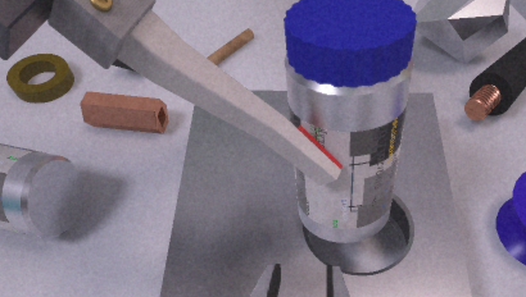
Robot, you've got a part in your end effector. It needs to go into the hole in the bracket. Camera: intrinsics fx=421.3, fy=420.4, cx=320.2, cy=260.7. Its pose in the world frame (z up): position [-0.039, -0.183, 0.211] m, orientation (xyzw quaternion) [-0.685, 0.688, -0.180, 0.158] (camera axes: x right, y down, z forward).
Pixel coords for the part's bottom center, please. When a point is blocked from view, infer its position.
(343, 210)

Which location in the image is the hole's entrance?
(358, 225)

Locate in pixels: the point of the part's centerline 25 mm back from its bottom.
(345, 171)

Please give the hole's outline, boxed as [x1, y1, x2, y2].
[307, 184, 410, 271]

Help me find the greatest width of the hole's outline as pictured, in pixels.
104

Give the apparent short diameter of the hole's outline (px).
87

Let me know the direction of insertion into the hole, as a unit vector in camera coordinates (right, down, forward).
[-0.03, 0.46, 0.89]

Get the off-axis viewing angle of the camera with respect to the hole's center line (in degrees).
33

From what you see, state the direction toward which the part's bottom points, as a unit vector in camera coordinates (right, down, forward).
[0.02, 0.59, 0.81]

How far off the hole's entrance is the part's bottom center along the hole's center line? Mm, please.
3 mm

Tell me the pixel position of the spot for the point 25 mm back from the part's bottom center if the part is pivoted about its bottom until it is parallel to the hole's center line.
(348, 178)

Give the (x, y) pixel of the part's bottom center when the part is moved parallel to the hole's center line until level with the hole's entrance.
(343, 214)

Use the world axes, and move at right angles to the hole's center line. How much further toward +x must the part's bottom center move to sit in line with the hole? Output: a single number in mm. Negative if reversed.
-7

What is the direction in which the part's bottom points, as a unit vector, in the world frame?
[-0.15, -0.05, -0.99]

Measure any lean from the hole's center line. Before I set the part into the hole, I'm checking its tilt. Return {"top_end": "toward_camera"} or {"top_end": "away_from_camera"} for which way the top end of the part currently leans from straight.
{"top_end": "away_from_camera"}

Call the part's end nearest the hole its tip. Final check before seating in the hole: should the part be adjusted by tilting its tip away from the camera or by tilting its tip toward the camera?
It should be adjusted by tilting its tip 8° away from the camera.

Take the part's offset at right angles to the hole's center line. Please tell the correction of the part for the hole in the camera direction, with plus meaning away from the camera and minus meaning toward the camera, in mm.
-5 mm

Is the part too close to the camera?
No.

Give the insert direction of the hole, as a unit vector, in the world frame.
[0.00, 0.00, -1.00]

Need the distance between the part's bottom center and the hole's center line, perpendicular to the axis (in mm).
10
